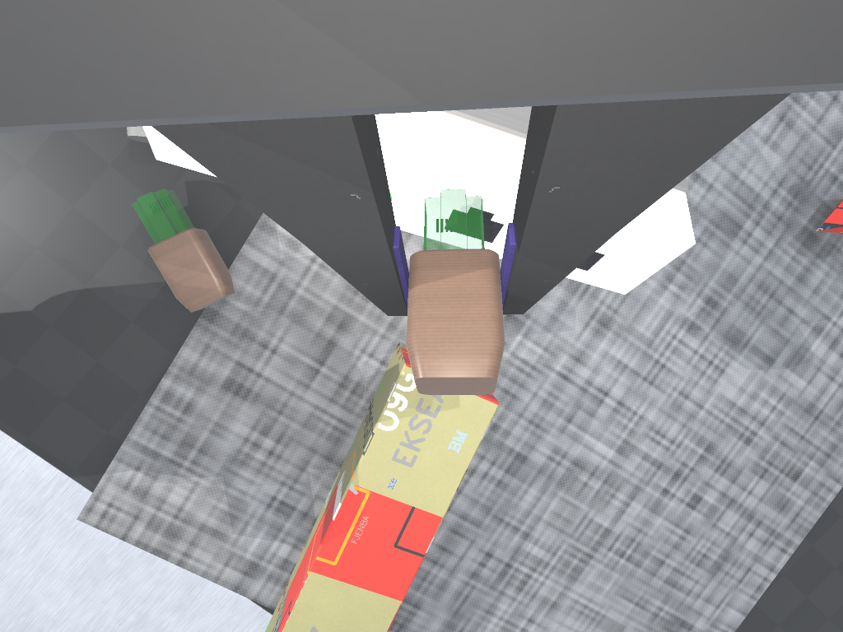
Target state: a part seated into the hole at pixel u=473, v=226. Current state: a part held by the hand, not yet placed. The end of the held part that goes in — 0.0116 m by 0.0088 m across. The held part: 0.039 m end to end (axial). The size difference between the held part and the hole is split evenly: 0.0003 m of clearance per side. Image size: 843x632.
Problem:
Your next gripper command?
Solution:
Tilt the part's rear end 7.7 degrees left and 3.3 degrees closer to the camera, pivoting on its leading end. Turn it 18.2 degrees clockwise, as seen from its rear end. Move the part 5.0 mm right and 8.6 mm farther from the camera. Then slide it straight in.
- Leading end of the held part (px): (453, 206)
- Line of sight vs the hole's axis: 48.7 degrees
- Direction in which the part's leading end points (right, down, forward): [0.02, -0.90, 0.43]
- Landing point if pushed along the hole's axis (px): (455, 197)
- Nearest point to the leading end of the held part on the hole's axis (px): (472, 236)
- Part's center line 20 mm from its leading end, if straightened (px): (440, 285)
